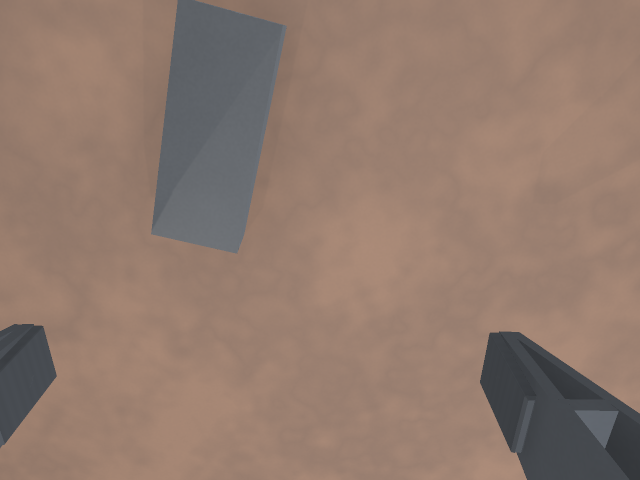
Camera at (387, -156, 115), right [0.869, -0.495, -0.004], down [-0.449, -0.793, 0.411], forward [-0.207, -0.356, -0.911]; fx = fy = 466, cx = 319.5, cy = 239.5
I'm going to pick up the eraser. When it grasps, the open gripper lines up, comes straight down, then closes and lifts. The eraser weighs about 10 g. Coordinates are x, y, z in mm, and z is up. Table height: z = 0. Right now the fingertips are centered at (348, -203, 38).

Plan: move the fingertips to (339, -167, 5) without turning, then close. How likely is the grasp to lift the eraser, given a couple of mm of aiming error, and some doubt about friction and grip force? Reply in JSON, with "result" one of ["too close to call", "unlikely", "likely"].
{"result": "likely"}

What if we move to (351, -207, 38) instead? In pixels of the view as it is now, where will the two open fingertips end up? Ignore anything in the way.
(75, 355) and (505, 361)

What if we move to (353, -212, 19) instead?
(131, 317) and (492, 322)

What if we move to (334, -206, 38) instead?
(7, 384) and (424, 391)

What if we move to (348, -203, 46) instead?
(28, 377) and (497, 384)

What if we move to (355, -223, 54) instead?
(108, 469) and (587, 476)

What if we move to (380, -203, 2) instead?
(218, 214) and (559, 219)
